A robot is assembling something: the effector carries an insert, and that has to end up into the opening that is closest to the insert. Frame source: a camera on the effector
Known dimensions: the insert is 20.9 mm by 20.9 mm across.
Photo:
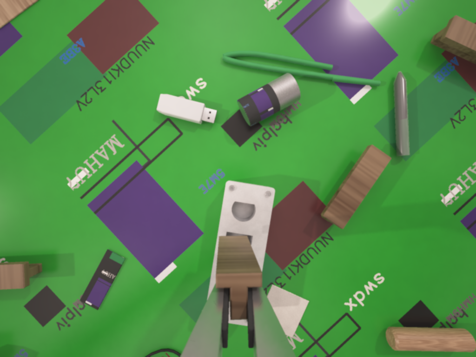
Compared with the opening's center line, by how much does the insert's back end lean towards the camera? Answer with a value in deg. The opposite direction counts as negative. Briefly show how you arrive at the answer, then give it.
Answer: If it were straight, the insert would be seen about 16° from end-on
It's seen about 16° from end-on
Its back end leans 16 - 16 = 0°
=> 0
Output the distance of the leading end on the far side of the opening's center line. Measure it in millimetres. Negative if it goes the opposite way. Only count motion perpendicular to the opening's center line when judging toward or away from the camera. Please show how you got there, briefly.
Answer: Leading end at (233, 249), opening at (237, 246)
Gap along the axis ≈ 20.1 mm
Pushed straight in, it lands at (233, 242)
Its miss has a component of 4.3 px closer to the camera
Scale that way ≈ 1.21 px/mm
Offset = 4.3 / 1.21 = 3.6 mm
=> -3.6
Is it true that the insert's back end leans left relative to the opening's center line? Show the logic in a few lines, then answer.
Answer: Leading end at (233, 249)
50 mm back along its center line: (236, 275)
If it were straight, that would be at (232, 275)
The difference has a component of 4.1 px right
At about 1.83 px/mm, that's 4.1 / 1.83 = 2.2 mm
Its back end leans asin(2.2 / 50) = 3° that way, so its leading end points left
=> no
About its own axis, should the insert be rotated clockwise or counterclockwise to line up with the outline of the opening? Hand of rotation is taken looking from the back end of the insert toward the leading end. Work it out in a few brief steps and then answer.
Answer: Across its leading end, its midline runs from (220, 249) to (246, 249)
Matched to the opening, that would run from (220, 247) to (245, 251)
So it's rolled about 9° counterclockwise
=> clockwise
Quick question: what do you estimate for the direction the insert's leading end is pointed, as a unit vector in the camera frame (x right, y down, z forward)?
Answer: [-0.06, 0.00, 1.00]
